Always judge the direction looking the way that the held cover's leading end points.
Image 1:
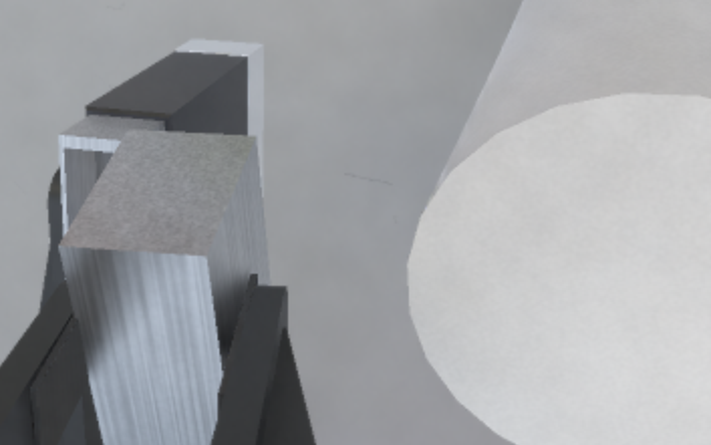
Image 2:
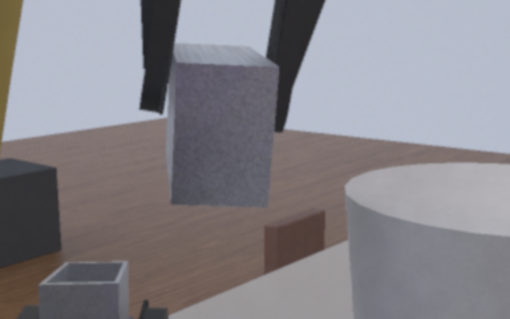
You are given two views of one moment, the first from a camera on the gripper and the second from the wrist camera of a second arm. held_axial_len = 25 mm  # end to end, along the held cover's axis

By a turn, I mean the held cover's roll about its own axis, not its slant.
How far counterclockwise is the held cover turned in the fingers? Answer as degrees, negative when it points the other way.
+2
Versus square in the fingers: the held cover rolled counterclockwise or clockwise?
Counterclockwise
